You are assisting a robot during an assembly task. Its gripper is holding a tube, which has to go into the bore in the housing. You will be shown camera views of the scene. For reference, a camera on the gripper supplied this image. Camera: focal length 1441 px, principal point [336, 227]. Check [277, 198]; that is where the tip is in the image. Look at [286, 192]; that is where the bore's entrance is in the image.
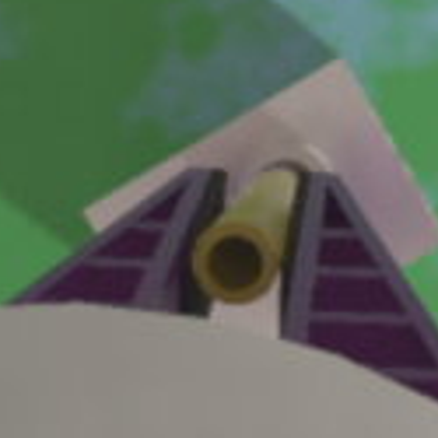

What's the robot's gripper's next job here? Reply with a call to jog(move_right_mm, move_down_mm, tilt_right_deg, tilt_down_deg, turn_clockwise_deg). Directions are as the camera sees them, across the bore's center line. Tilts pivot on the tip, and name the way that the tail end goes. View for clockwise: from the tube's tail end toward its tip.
jog(0.5, 0.1, 0, 0, 0)
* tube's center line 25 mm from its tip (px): [264, 219]
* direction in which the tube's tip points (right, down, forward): [0.02, -0.12, 0.99]
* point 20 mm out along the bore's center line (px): [276, 206]
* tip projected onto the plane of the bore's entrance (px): [282, 191]
